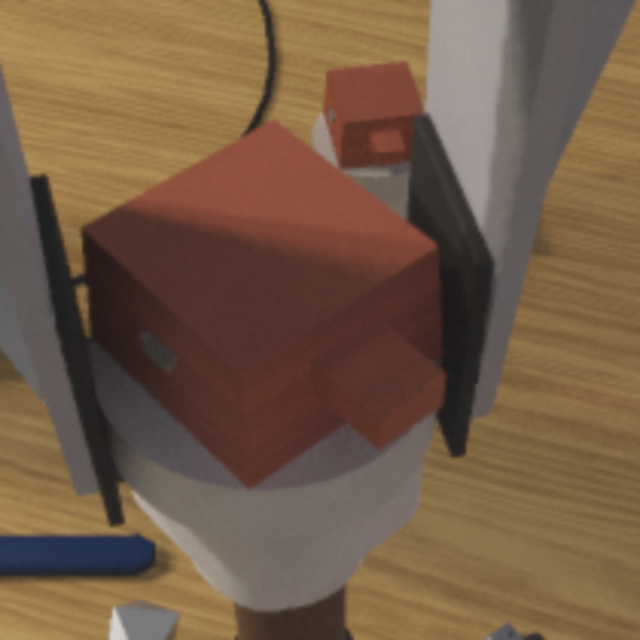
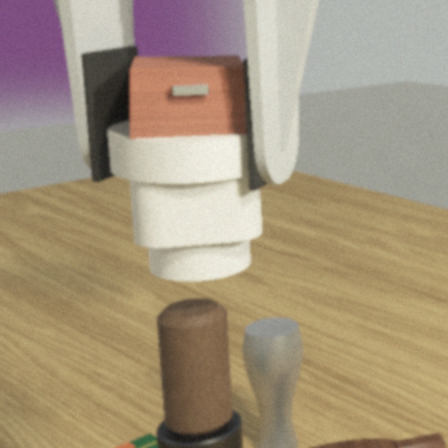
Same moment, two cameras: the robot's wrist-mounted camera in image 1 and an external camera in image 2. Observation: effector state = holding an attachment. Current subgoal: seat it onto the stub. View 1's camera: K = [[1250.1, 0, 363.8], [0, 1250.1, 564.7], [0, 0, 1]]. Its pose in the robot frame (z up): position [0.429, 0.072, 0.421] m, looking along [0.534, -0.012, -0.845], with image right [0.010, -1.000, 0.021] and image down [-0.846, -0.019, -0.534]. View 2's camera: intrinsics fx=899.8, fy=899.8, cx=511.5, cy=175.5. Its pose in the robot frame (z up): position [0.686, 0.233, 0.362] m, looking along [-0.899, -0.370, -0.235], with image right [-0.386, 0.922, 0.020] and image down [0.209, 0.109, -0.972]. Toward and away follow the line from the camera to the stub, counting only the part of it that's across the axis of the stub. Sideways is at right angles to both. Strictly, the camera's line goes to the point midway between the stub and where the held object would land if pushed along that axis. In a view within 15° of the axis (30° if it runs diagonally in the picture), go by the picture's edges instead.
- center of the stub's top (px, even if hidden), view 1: [287, 550]
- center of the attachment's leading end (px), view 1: [279, 531]
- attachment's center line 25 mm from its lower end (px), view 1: [270, 409]
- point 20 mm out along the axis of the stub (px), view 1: [282, 463]
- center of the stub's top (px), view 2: [191, 307]
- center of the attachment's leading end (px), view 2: [201, 265]
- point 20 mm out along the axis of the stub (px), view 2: [186, 230]
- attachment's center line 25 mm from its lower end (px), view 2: [195, 168]
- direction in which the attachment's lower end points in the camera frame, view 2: [-0.02, 0.97, 0.23]
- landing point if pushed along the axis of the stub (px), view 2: [203, 303]
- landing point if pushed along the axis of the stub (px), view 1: [281, 572]
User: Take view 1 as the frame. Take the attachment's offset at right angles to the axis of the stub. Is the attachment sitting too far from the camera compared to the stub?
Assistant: No
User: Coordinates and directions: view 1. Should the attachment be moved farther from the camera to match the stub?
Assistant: Yes
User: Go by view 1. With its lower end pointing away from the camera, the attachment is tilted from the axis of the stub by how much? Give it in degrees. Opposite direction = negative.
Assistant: 0
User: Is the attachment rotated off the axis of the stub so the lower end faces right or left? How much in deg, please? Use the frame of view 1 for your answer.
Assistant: 0°
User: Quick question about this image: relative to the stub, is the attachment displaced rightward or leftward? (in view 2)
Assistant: It's displaced rightward.
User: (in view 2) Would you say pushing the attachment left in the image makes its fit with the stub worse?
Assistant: No
